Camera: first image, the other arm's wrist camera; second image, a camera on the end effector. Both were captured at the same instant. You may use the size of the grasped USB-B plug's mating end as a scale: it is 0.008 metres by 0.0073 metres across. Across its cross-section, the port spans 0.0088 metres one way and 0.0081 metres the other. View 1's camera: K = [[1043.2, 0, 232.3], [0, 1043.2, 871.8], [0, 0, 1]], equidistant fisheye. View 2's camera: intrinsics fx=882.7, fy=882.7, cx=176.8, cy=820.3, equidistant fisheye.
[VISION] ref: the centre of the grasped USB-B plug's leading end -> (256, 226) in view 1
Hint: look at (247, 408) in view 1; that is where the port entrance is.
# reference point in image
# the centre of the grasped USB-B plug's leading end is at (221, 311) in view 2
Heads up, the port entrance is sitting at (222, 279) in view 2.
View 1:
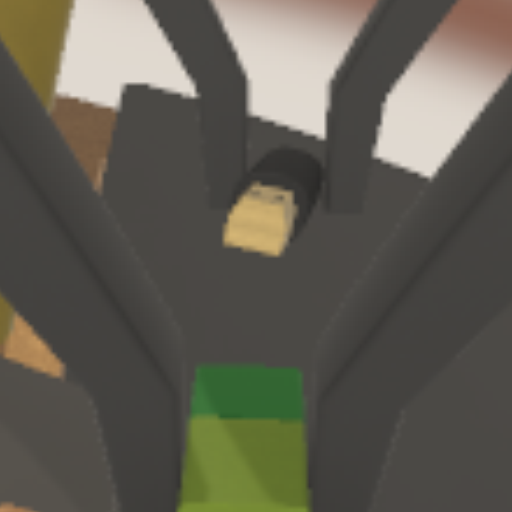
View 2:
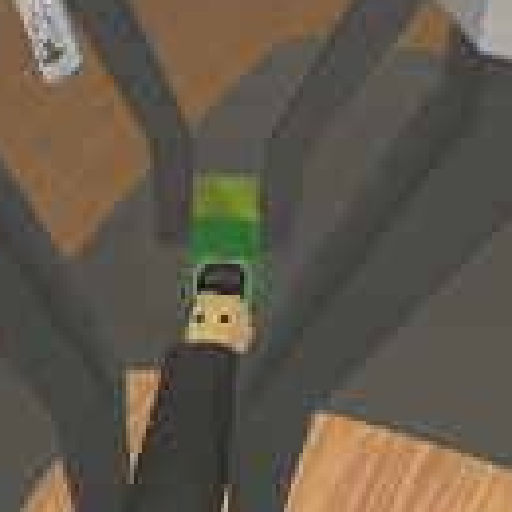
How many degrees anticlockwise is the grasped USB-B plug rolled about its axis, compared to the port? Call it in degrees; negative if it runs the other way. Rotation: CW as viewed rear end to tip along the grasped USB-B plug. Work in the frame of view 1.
+10
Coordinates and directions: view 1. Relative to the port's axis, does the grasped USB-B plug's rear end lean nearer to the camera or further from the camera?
further
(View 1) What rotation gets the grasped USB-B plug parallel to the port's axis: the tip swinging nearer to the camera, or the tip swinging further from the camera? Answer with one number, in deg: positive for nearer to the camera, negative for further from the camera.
-6
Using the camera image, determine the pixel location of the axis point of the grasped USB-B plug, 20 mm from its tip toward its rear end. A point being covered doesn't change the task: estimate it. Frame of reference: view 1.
(274, 200)
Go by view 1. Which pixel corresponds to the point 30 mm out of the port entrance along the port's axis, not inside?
(251, 312)
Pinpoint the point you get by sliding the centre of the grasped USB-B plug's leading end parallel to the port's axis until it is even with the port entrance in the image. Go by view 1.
(253, 303)
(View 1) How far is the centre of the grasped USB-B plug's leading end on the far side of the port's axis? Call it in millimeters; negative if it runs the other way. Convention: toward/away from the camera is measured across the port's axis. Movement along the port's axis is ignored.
-14
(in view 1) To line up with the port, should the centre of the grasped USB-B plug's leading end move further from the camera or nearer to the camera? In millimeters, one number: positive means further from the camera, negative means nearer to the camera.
+14
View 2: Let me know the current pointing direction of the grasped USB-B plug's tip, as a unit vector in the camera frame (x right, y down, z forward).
[0.19, -0.95, 0.24]
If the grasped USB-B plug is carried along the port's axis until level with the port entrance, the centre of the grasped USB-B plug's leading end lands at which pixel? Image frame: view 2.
(225, 215)
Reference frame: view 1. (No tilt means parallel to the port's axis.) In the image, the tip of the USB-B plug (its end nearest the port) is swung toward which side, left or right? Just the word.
left
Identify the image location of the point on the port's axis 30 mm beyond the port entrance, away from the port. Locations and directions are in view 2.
(218, 386)
